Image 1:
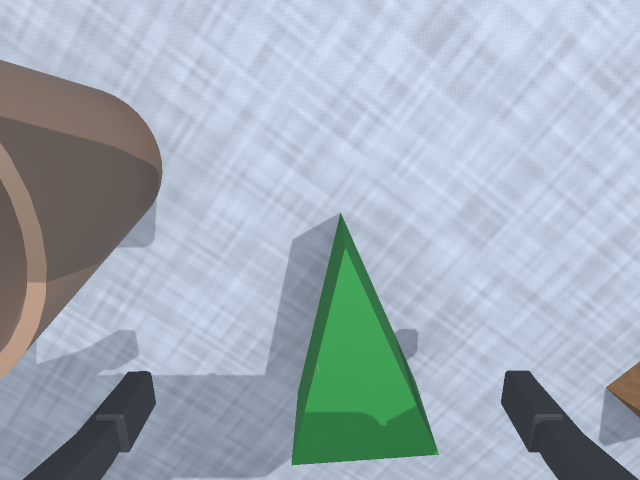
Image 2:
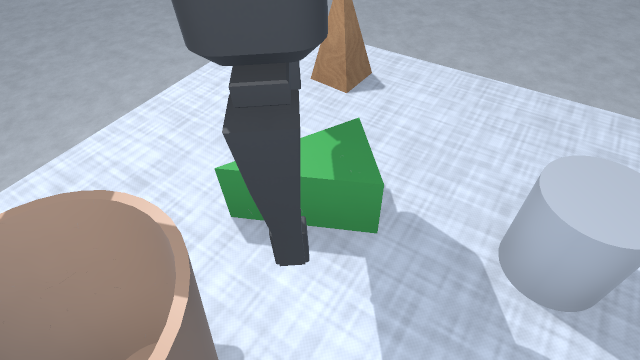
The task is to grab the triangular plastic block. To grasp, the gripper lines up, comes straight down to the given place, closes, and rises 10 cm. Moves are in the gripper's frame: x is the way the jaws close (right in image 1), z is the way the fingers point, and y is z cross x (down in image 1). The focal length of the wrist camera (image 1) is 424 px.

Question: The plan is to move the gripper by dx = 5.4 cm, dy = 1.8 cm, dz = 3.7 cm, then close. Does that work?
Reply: No

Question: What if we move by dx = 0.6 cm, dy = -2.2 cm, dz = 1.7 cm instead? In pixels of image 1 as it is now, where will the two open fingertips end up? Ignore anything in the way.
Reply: (184, 296) and (508, 294)

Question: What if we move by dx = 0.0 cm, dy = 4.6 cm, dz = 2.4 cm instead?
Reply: (193, 445) and (462, 445)

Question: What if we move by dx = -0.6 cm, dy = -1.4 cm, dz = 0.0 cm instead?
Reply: (126, 347) and (486, 345)

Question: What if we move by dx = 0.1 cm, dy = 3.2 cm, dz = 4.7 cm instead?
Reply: (208, 379) and (451, 378)
